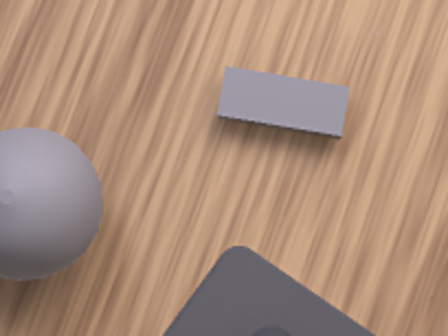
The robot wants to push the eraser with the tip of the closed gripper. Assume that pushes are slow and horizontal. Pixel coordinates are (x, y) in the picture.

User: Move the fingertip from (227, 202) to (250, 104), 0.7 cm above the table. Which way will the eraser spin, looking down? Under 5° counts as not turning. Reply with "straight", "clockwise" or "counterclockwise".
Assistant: clockwise
